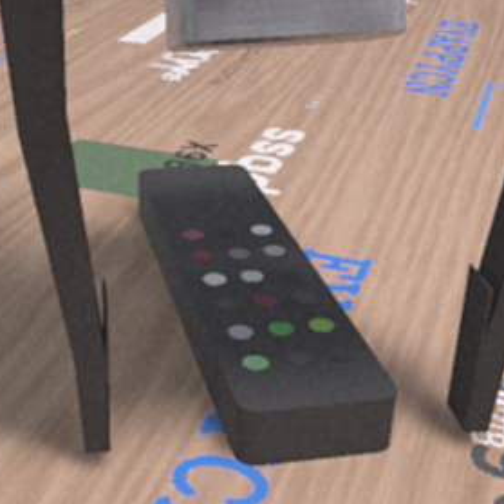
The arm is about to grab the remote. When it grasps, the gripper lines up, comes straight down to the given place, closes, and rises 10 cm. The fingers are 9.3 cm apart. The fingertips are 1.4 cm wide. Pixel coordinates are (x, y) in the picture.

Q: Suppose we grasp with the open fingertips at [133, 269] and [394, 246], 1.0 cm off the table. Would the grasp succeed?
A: Yes.
